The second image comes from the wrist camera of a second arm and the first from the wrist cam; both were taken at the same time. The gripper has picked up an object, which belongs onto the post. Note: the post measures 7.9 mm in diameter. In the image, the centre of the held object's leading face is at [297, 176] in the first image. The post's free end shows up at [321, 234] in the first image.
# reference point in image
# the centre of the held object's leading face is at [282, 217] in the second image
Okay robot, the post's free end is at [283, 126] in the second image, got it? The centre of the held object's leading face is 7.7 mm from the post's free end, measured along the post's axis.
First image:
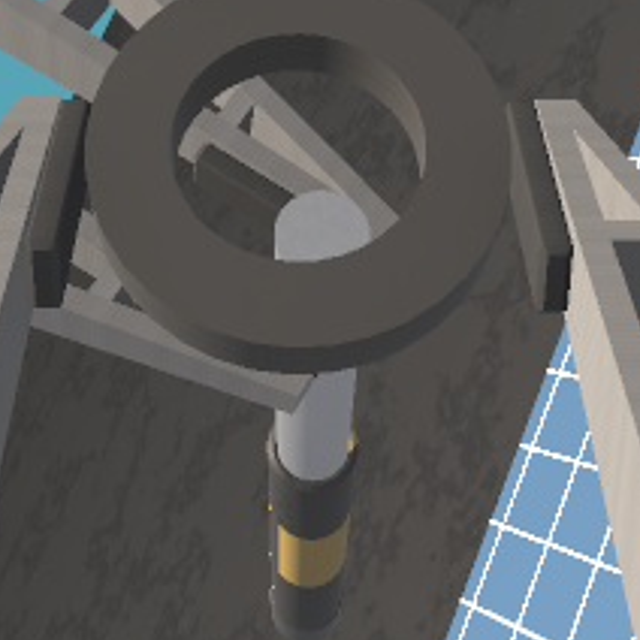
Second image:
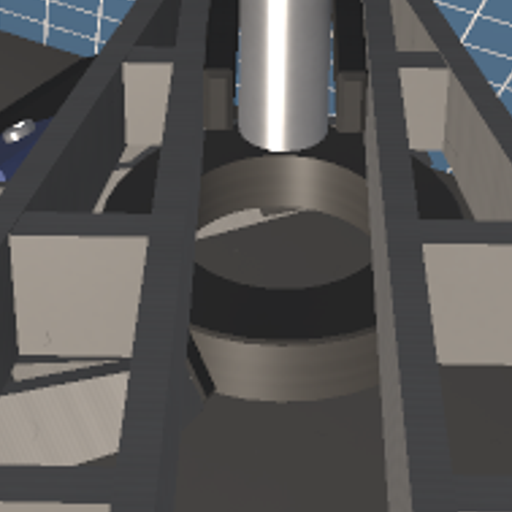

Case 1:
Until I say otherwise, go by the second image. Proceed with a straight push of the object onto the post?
Yes. It's lined up and straight, so slide it straight on.
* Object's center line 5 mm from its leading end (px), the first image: [297, 146]
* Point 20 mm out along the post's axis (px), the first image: [327, 116]
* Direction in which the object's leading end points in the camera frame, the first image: [0.01, 0.57, 0.82]
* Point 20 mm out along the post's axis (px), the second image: [280, 313]
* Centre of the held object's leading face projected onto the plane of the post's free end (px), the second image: [283, 141]
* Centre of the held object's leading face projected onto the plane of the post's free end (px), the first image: [296, 219]
